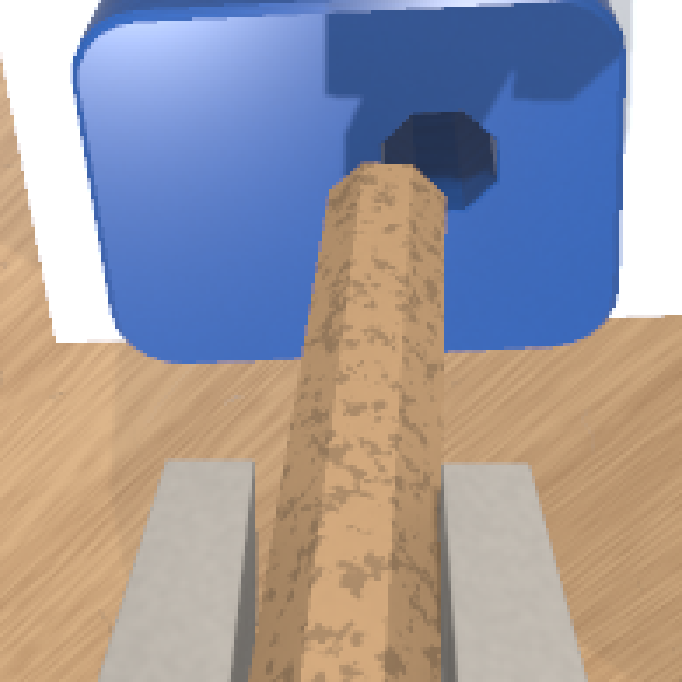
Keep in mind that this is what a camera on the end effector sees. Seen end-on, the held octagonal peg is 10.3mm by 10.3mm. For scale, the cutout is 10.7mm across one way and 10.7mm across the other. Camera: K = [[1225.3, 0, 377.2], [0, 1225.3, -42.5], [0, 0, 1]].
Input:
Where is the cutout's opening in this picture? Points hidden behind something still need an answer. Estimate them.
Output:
(439,164)

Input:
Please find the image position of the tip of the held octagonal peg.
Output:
(386,208)

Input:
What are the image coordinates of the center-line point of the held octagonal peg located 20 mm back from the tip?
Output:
(373,363)

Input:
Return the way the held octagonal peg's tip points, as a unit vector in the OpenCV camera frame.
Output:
[0.06, -0.39, 0.92]

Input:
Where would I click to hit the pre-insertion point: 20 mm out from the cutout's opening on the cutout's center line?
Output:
(453,302)

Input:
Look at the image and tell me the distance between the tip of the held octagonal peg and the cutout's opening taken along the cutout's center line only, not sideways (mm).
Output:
6

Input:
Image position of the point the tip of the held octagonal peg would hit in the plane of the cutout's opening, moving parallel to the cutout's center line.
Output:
(386,174)

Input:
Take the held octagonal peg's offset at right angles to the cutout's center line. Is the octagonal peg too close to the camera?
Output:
No.

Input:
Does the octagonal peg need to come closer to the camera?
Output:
Yes.

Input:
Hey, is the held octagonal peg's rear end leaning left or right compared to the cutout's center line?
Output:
left

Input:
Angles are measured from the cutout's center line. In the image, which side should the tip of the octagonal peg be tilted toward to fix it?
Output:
Left
